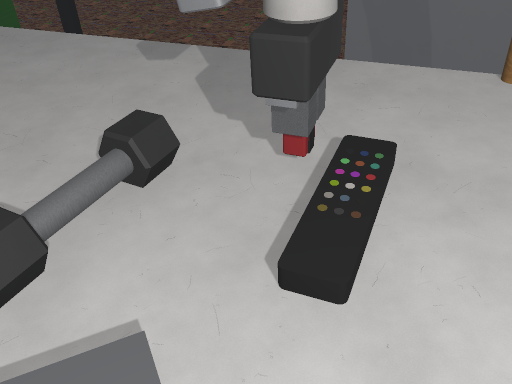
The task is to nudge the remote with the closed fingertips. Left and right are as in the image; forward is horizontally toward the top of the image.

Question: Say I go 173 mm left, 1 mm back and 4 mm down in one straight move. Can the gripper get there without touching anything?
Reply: No.
